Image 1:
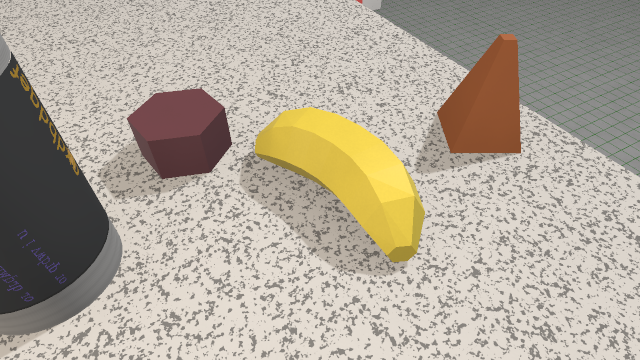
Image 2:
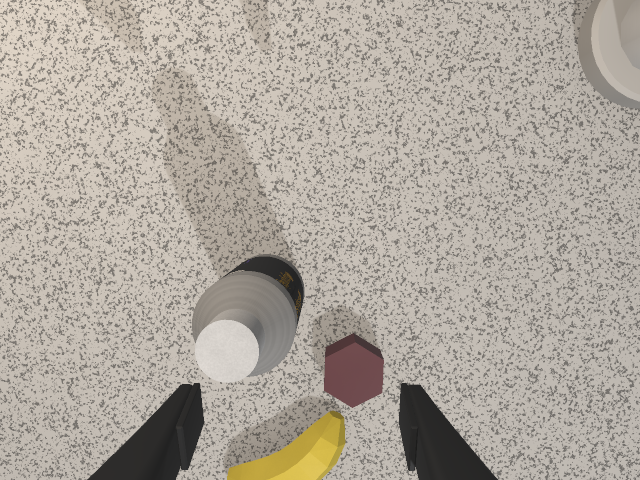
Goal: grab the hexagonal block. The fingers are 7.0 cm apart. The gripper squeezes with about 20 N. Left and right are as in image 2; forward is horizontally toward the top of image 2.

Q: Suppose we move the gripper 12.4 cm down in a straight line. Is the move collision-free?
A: No
